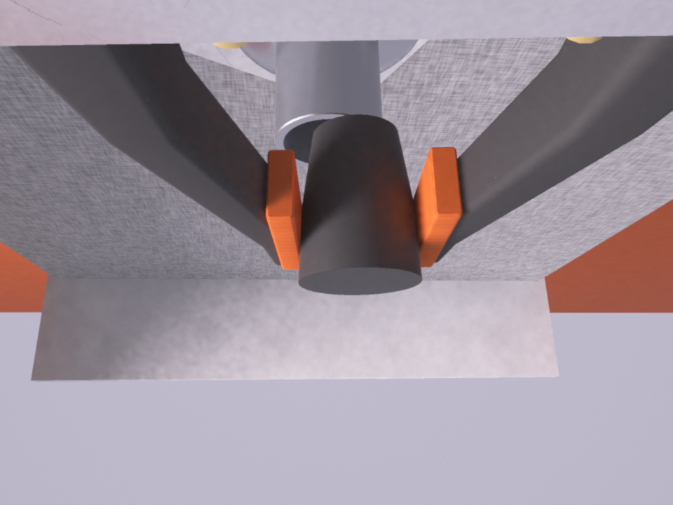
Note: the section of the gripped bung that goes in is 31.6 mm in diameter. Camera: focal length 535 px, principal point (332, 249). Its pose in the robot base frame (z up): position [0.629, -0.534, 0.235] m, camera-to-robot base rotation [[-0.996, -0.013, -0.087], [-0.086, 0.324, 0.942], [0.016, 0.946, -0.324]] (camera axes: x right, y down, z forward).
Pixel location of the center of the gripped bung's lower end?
(355, 136)
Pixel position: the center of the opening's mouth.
(328, 144)
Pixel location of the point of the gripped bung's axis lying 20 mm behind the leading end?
(357, 200)
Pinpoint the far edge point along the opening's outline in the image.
(330, 165)
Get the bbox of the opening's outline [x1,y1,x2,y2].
[283, 119, 374, 165]
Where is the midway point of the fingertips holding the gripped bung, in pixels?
(356, 240)
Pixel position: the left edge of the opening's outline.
(283, 145)
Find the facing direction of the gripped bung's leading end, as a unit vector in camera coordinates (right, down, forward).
[-0.02, -0.96, 0.28]
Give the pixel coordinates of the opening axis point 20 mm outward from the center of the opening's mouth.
(329, 196)
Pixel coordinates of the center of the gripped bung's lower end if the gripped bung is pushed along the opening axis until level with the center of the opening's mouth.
(354, 96)
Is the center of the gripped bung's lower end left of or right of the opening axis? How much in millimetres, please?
8.6 mm right
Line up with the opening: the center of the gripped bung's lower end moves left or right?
Left
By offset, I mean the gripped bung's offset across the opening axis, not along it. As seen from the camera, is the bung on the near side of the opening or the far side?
near
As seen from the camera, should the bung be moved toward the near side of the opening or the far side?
far
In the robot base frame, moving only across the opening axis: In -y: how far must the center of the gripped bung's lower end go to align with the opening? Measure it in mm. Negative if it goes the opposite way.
-28.5
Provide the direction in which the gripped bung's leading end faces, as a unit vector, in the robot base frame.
[0.00, -0.04, -1.00]
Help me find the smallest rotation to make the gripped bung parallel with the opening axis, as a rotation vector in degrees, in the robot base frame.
[3, 0, 0]
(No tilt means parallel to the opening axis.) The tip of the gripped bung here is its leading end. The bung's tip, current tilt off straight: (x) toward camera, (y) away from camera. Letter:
x
